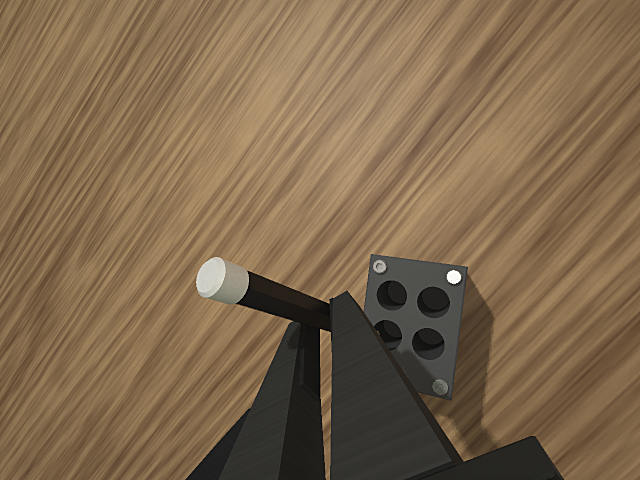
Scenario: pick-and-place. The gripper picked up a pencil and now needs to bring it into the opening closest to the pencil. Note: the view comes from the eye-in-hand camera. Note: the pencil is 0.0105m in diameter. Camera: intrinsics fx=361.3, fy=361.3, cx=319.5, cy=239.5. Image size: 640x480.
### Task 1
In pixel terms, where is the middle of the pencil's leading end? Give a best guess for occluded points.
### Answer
[382, 336]
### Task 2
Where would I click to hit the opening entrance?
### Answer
[386, 335]
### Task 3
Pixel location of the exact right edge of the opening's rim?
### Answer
[401, 336]
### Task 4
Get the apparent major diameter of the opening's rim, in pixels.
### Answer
32 px
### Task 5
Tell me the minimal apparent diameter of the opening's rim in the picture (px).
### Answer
29 px
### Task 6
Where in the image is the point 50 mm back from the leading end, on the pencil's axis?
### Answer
[321, 315]
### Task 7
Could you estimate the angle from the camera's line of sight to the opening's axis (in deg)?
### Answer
14°
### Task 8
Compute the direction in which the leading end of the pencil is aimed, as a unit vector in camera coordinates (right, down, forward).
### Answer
[0.56, 0.35, 0.75]
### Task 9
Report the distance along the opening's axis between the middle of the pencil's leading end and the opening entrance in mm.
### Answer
Hard to tell from nearly end-on: roughly 4 to 24 mm. A look from the side would help.
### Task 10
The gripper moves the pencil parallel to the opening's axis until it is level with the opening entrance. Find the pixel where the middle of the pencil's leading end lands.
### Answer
[385, 333]
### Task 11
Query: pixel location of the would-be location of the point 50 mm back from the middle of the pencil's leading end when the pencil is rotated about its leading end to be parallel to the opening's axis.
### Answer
[356, 365]
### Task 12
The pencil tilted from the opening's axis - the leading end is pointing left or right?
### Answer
right
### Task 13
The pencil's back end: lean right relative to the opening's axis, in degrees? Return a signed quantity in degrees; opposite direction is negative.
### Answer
-16
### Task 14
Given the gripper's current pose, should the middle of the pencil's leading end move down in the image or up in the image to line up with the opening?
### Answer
down
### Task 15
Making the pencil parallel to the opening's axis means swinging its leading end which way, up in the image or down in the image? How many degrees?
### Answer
up, 17°
